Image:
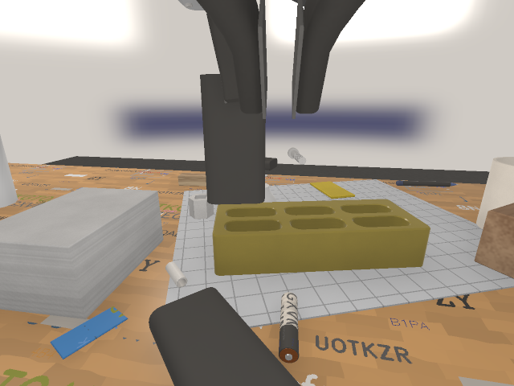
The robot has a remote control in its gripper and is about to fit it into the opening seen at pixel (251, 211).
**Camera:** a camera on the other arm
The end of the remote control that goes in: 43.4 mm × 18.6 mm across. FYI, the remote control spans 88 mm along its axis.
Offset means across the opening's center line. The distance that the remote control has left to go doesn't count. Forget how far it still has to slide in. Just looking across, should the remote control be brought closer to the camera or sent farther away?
farther away
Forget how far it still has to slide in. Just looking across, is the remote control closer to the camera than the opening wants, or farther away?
closer
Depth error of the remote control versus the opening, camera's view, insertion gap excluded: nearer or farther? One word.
nearer
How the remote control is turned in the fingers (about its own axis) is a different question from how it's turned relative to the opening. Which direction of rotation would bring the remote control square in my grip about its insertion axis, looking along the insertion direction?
Counterclockwise
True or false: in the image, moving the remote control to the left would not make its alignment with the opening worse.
False
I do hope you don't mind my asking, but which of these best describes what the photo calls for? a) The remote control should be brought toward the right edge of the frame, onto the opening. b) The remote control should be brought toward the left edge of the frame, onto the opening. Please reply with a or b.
a
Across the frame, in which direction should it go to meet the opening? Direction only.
right
